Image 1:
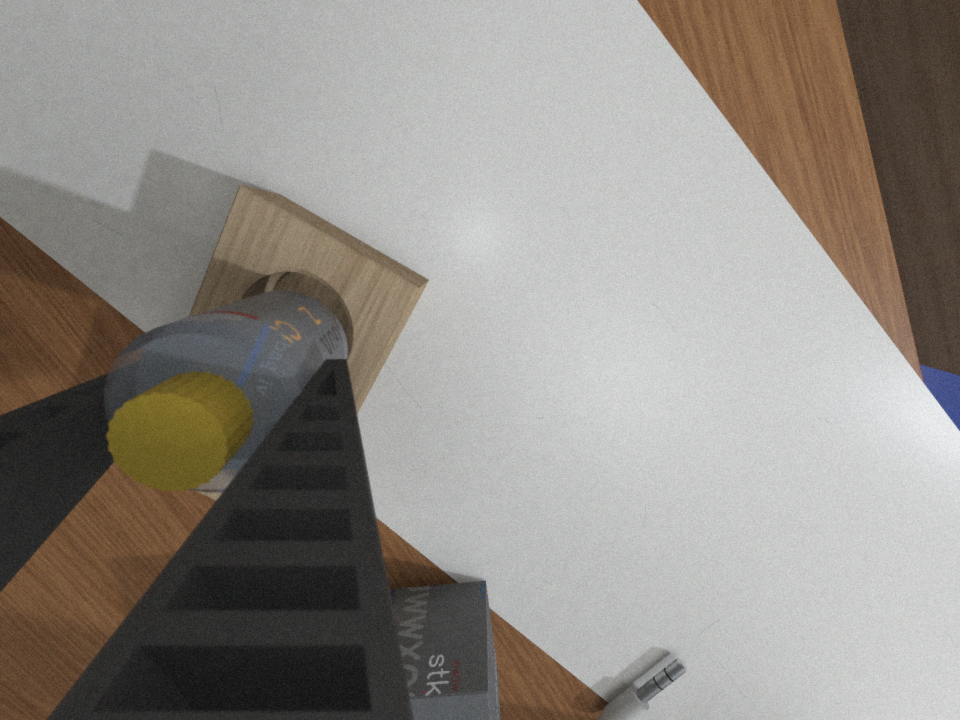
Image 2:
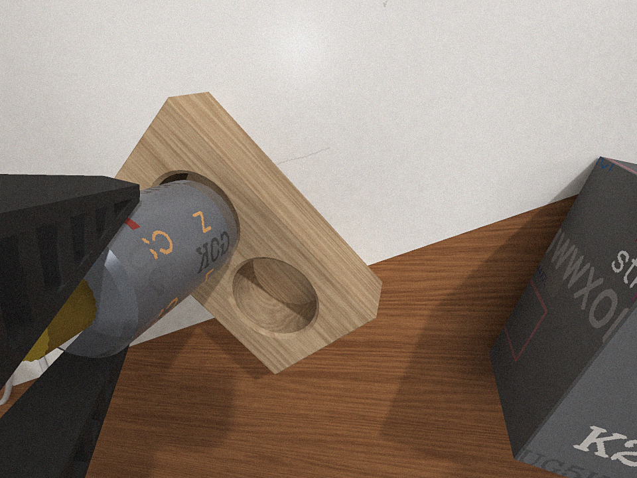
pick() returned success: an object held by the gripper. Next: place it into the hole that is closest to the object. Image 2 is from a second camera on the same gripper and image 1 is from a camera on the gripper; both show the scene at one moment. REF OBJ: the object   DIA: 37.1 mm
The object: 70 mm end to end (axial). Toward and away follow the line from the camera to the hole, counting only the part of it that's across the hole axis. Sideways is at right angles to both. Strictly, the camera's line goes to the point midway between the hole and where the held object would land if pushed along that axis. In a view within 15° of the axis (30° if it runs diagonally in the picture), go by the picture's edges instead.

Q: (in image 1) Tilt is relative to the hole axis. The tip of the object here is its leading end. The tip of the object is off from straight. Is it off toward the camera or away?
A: away
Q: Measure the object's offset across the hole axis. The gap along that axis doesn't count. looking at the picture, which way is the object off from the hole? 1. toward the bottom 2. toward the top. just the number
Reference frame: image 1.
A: 1
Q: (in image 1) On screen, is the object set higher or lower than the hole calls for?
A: lower
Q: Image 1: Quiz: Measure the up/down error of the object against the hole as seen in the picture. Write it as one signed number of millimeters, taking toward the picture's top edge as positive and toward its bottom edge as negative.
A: -5 mm
